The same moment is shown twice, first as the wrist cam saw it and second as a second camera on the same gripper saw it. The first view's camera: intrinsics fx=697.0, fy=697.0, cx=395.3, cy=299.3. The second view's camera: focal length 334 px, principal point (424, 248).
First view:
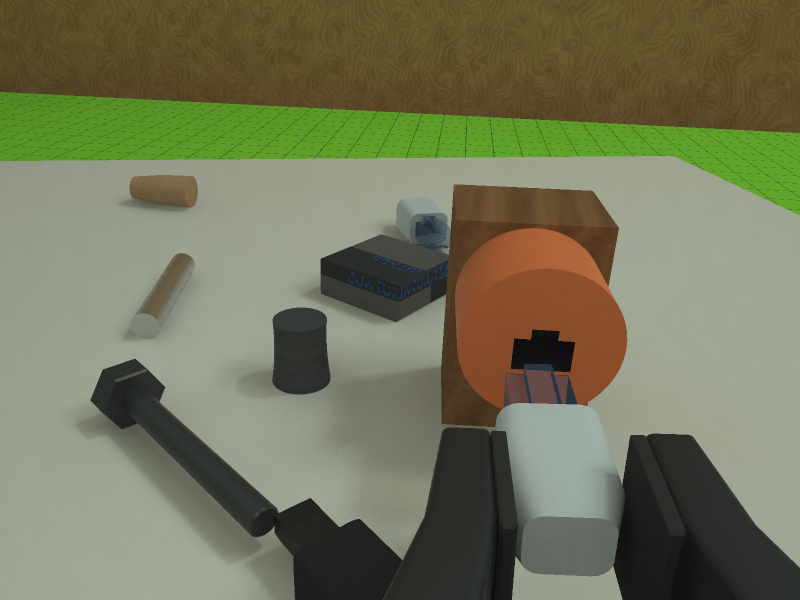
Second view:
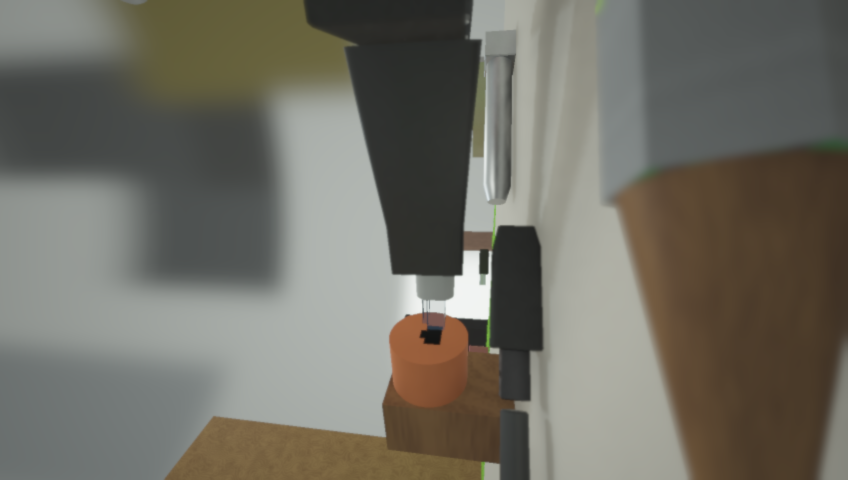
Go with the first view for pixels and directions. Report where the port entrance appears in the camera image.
(542, 355)
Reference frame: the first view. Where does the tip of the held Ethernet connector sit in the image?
(535, 388)
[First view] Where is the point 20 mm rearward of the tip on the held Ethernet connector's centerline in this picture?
(549, 455)
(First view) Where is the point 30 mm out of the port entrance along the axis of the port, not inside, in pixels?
(567, 448)
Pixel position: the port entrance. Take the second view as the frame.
(433, 334)
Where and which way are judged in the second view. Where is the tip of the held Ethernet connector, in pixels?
(437, 320)
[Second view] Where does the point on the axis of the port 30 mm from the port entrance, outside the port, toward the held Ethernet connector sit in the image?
(431, 272)
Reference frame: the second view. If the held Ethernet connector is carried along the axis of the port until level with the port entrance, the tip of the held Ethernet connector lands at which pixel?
(437, 338)
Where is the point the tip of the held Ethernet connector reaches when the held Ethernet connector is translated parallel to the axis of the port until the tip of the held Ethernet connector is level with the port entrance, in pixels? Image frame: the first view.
(529, 363)
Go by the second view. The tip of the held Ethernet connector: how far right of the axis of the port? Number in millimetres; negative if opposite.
1.6
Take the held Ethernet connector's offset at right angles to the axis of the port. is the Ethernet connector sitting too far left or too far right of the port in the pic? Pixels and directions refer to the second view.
too far right
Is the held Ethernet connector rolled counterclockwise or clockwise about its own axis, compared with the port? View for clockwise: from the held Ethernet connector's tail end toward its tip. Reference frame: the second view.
counterclockwise
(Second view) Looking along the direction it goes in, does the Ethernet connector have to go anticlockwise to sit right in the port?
No
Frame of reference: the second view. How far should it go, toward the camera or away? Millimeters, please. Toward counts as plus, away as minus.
-2.6 mm
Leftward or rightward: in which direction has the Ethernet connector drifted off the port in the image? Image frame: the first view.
Leftward
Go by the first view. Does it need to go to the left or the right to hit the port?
right
